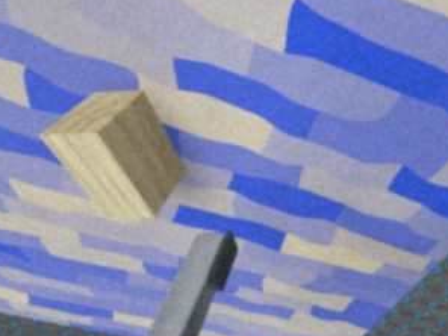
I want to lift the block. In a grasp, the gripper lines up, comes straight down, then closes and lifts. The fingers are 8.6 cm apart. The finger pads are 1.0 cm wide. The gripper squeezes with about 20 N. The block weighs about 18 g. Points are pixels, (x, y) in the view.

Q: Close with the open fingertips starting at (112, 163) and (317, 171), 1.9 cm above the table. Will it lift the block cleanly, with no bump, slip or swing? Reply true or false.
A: false
